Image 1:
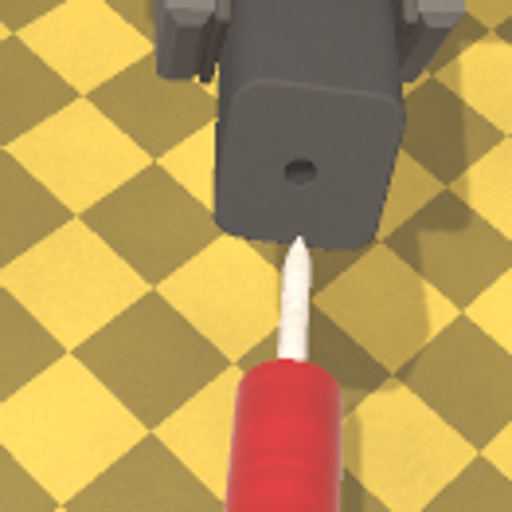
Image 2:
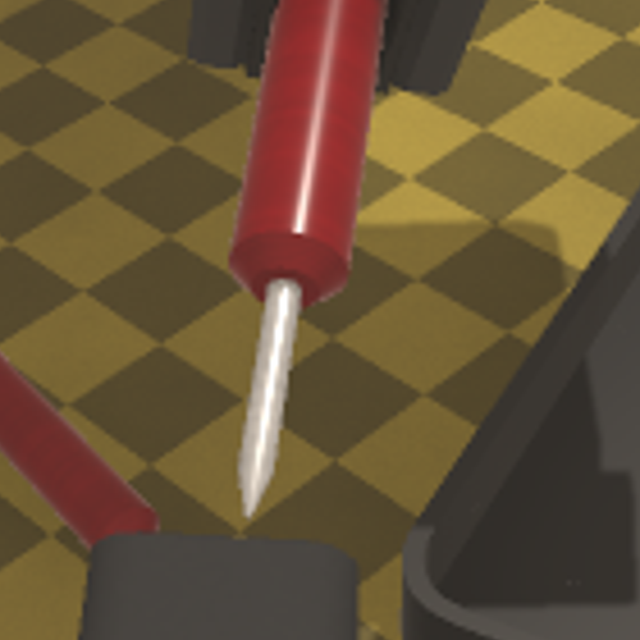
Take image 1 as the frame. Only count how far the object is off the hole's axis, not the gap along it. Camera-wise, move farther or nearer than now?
Nearer
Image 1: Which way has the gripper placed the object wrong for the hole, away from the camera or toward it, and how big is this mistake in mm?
Away from the camera, 2 mm.
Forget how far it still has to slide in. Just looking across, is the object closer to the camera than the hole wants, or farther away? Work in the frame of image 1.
farther away
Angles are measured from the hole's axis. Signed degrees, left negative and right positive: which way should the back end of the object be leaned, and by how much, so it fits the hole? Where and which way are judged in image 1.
+3°
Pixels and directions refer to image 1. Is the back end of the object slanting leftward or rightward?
It slants leftward.
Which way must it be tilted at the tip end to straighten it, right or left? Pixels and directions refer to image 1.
left
